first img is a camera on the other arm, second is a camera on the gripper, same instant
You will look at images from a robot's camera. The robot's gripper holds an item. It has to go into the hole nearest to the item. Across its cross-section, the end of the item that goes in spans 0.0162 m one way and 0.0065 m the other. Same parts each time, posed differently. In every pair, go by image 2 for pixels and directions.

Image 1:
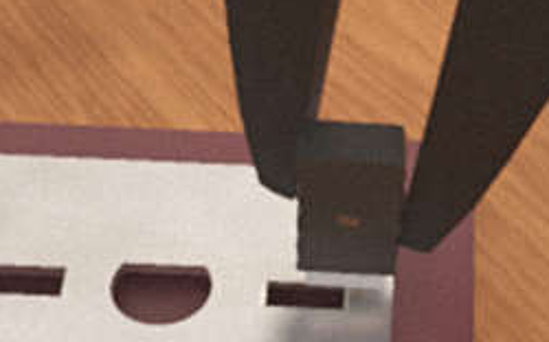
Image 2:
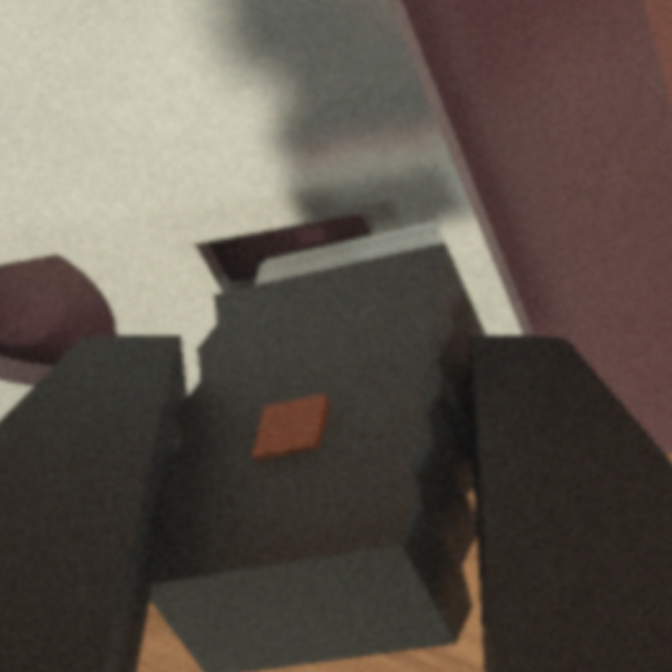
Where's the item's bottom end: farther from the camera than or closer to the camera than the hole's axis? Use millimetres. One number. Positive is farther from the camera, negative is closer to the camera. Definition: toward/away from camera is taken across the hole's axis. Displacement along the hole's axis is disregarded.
-5.7
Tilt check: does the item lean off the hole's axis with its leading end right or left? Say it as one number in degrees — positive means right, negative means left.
-1.1
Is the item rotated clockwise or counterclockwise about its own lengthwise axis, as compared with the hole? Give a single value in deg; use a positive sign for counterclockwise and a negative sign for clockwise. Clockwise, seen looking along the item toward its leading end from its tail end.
1.4
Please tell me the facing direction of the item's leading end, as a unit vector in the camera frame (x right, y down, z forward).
[0.10, -0.64, 0.76]

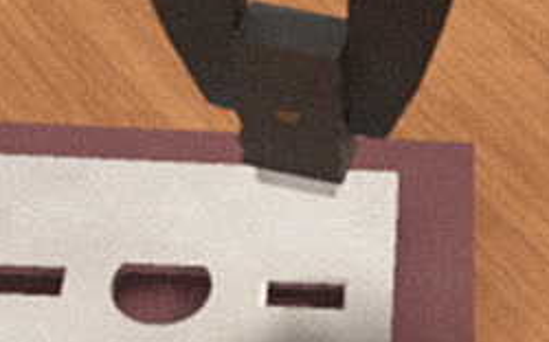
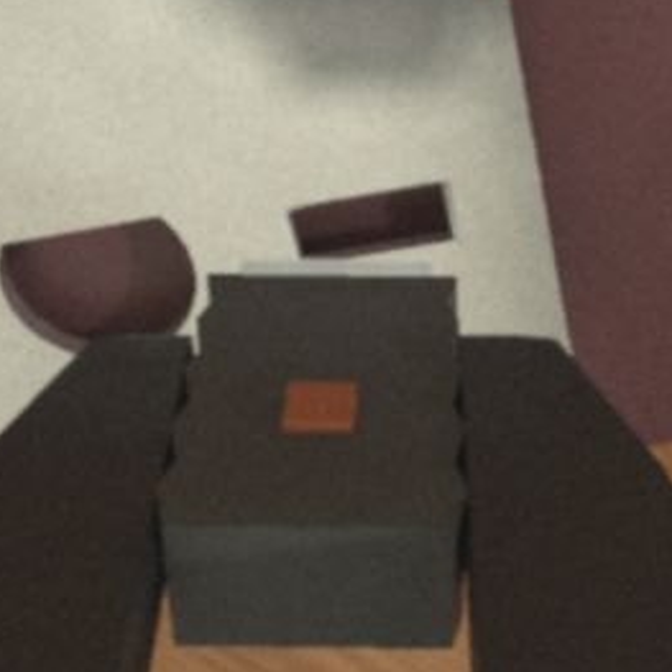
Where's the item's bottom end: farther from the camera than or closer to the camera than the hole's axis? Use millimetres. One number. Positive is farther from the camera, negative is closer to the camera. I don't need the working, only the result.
-7.8
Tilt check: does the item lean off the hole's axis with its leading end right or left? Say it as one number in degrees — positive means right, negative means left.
0.0
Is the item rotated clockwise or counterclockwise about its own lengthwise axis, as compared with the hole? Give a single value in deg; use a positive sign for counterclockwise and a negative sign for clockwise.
-12.2
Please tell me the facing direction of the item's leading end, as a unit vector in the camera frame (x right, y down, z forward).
[0.01, -0.52, 0.85]
